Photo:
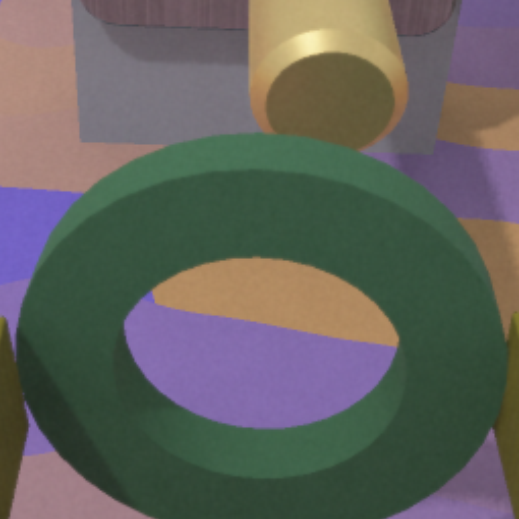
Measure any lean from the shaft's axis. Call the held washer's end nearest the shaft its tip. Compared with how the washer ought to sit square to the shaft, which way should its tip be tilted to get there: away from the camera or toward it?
Toward it
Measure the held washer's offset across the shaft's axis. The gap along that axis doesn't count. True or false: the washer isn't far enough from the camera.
False
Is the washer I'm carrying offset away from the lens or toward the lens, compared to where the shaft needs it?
It's offset away from the lens.
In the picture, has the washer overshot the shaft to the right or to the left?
It has overshot to the left.
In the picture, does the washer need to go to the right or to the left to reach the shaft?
It needs to go to the right.
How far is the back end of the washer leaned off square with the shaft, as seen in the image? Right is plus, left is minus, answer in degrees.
-2°
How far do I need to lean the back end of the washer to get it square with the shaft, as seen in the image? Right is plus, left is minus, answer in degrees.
2°
